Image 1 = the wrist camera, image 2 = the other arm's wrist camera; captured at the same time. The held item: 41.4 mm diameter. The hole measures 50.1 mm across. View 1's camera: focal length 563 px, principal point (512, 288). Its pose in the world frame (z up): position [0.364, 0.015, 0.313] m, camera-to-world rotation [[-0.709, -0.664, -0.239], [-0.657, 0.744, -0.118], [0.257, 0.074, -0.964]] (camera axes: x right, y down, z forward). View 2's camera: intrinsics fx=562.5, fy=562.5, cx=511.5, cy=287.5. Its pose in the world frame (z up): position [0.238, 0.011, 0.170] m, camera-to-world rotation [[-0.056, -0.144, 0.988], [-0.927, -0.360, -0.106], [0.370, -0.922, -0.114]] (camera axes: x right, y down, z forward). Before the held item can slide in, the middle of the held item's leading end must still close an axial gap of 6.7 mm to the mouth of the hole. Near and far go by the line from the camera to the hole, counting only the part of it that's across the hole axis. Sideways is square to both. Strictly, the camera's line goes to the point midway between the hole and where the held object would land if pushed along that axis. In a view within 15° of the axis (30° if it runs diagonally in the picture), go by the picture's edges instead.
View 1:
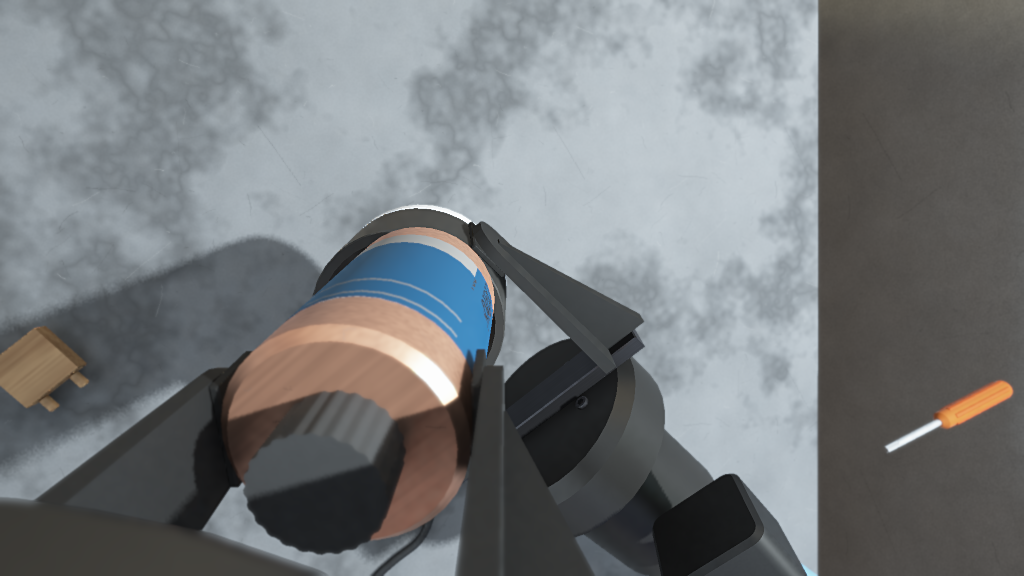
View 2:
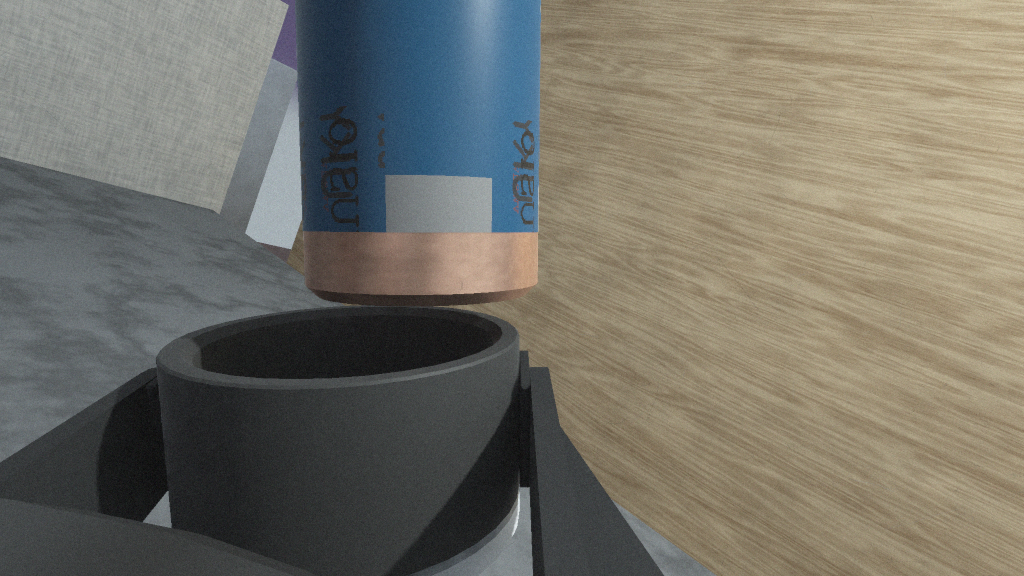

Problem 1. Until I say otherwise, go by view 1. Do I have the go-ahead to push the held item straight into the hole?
Not yet. Shift the held item 13.1 mm away from the camera. Then push it straight in.
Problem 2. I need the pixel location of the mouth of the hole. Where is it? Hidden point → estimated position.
(408, 323)
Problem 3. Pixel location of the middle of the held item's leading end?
(423, 296)
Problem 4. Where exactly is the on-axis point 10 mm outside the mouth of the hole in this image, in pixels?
(401, 337)
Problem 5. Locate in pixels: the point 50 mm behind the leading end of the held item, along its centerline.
(379, 377)
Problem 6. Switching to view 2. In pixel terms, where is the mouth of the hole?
(352, 333)
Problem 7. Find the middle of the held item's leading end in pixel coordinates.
(424, 292)
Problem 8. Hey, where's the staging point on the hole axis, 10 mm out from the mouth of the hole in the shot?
(350, 277)
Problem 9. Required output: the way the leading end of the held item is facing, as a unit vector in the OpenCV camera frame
[-0.01, 0.99, 0.11]
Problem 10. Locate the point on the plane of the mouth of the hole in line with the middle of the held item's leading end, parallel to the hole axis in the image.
(425, 328)
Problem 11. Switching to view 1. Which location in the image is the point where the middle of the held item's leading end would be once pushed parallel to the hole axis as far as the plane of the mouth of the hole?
(426, 288)
